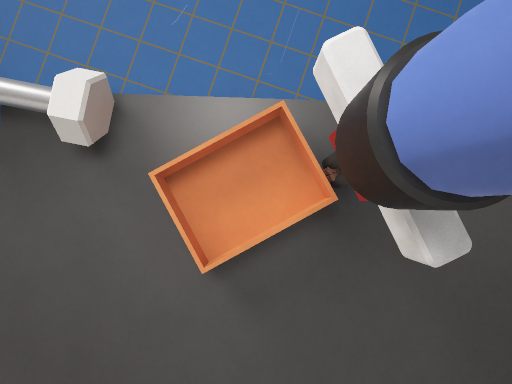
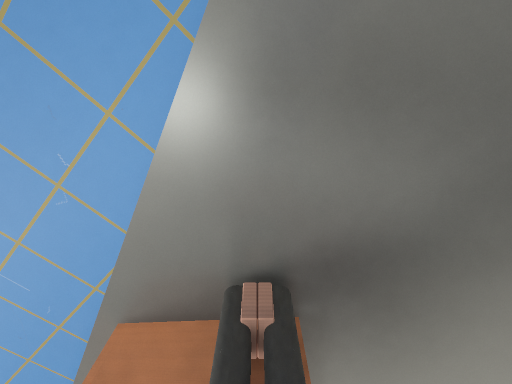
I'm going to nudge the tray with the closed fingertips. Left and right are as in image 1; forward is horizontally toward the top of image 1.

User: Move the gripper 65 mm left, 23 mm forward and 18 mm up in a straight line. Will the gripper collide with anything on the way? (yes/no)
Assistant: yes
